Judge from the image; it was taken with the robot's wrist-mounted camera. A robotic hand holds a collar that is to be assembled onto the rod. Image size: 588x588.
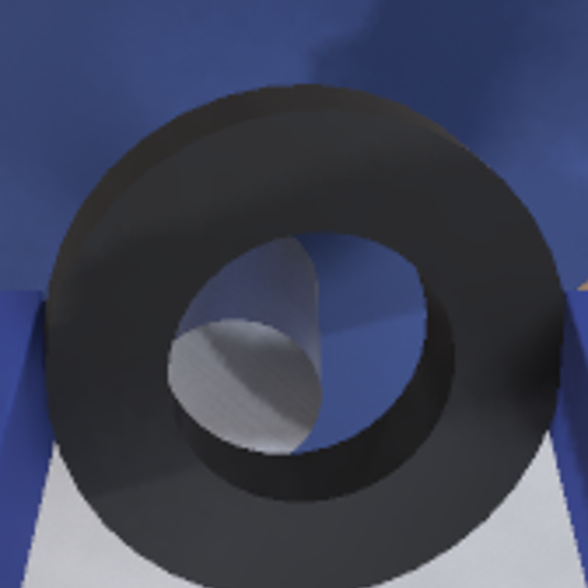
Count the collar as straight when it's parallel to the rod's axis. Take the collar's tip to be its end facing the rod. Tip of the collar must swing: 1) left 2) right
2

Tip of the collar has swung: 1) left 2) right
1

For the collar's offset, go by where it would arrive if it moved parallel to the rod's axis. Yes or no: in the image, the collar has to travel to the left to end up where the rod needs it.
Yes

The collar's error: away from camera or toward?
Toward the camera.

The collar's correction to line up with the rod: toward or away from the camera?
Away

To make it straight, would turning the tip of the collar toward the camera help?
Yes

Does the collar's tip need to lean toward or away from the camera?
It needs to lean toward the camera.

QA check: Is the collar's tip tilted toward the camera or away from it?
The tip is tilted 6° away from the camera.
